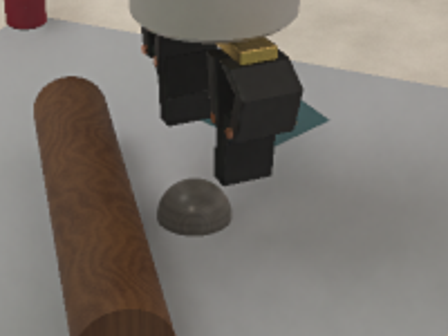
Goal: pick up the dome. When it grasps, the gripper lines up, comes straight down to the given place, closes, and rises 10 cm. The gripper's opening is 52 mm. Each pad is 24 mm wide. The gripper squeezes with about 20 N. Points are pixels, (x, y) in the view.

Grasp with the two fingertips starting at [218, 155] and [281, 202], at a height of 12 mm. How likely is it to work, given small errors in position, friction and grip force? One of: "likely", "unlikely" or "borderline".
unlikely
